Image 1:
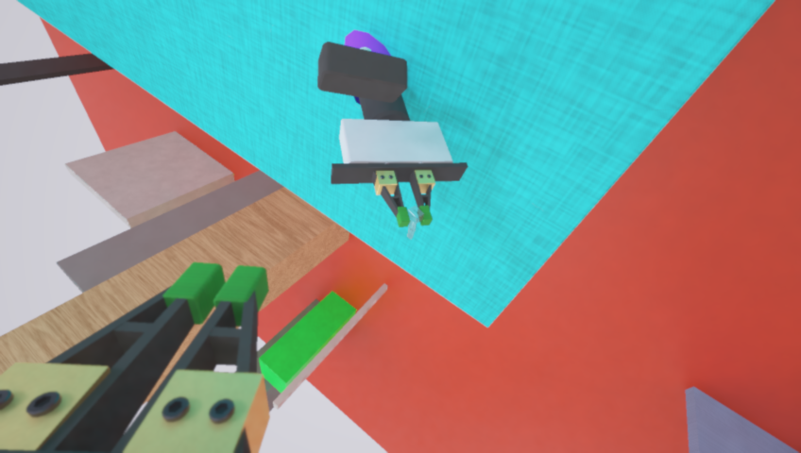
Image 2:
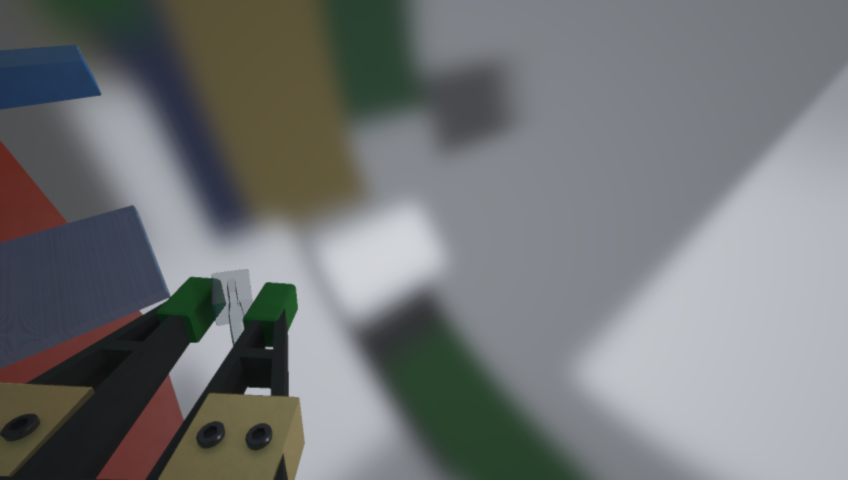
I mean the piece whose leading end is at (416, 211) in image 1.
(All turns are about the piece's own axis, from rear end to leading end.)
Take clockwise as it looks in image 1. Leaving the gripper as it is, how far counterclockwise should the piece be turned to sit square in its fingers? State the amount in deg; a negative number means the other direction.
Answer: -25
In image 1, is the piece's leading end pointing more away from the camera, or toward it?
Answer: toward
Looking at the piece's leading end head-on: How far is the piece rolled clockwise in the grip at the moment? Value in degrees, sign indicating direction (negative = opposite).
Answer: -25
